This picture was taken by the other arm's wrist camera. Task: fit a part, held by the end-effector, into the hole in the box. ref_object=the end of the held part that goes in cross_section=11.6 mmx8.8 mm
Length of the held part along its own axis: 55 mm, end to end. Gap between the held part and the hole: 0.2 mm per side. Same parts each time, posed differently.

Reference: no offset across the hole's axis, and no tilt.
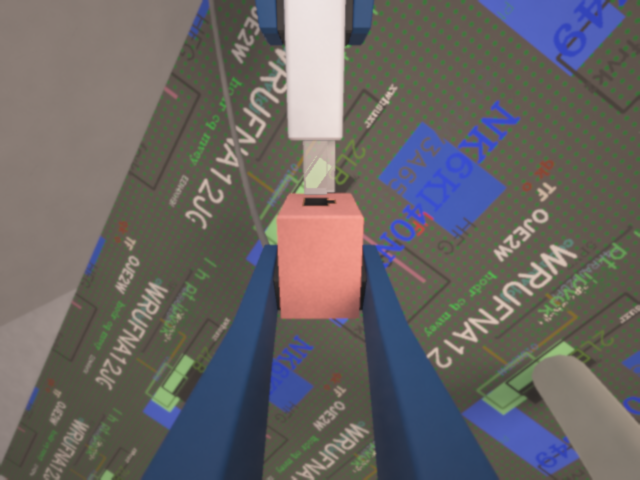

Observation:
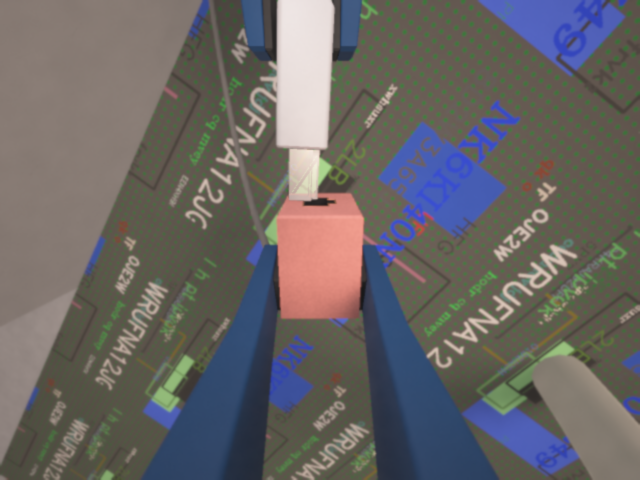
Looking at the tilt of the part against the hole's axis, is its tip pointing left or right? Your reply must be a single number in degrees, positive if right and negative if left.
-3
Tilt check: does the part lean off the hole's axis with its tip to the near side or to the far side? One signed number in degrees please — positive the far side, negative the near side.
-3
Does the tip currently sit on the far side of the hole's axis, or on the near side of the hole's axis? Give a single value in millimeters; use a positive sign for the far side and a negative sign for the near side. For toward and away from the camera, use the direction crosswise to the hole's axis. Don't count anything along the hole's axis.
3.4
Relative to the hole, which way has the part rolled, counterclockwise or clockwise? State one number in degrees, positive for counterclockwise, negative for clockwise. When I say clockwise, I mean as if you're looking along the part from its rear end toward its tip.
7

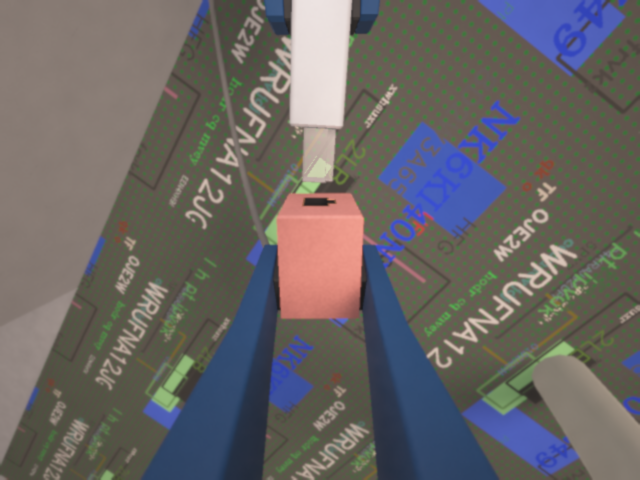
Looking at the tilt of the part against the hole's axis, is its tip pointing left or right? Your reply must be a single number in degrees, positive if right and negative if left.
-3
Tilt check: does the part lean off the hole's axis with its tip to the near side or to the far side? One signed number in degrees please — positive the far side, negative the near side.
0
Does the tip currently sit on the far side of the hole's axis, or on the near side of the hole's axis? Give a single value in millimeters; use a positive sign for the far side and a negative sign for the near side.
2.1
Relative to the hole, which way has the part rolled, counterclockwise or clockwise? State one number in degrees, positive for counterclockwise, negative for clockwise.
0
